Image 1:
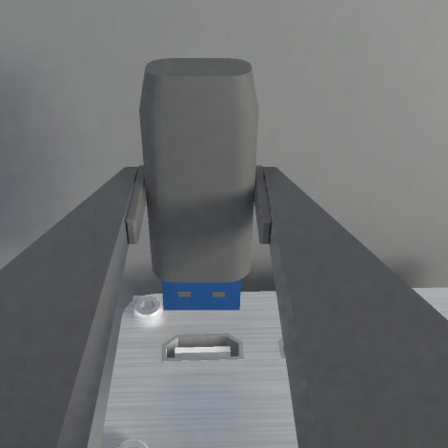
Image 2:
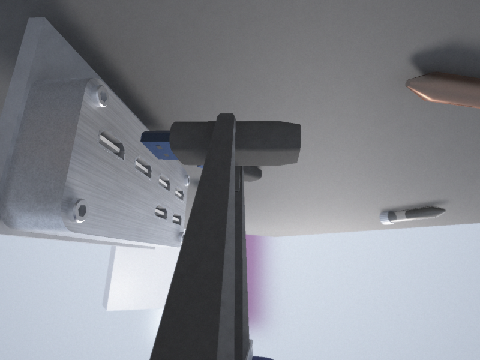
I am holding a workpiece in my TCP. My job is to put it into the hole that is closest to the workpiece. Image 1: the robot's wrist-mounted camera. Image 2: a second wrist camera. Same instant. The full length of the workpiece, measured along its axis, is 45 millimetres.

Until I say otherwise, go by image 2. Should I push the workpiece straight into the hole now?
Yes. It's lined up and straight, so push it straight in.
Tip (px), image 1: (201, 302)
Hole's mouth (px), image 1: (202, 346)
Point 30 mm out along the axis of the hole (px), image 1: (200, 225)
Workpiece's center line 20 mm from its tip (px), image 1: (200, 214)
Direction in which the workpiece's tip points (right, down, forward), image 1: [0.00, 0.85, 0.52]
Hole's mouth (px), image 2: (113, 144)
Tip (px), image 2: (150, 144)
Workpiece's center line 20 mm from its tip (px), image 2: (213, 144)
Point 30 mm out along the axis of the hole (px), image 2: (206, 144)
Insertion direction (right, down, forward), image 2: [-0.99, -0.01, 0.11]
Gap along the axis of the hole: 12.2 mm
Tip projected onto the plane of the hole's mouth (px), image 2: (113, 144)
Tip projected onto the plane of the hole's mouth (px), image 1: (202, 346)
